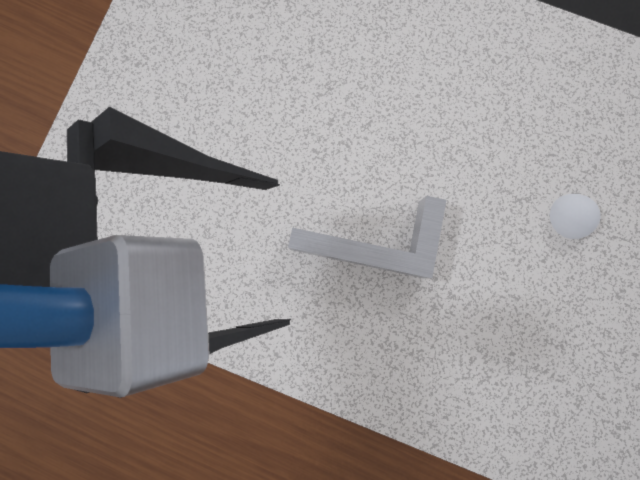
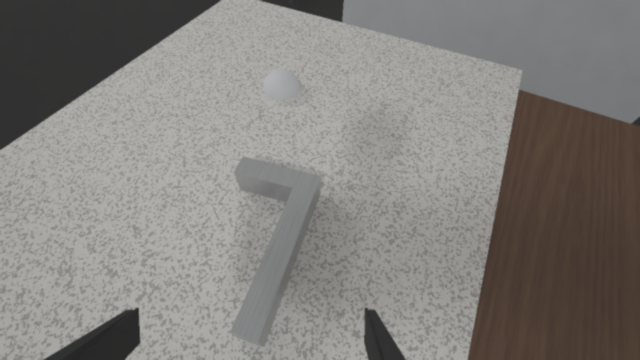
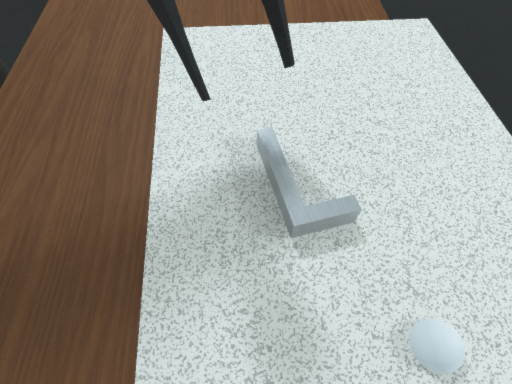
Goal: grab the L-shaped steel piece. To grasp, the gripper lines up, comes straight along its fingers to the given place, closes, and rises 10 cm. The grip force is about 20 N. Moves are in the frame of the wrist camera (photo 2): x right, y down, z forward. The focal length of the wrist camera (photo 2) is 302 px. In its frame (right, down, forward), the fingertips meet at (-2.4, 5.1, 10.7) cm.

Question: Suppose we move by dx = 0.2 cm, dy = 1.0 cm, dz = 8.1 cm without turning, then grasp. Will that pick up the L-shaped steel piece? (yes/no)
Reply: yes

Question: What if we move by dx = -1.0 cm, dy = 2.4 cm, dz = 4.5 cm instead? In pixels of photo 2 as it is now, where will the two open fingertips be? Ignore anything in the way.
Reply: (173, 331) and (331, 330)
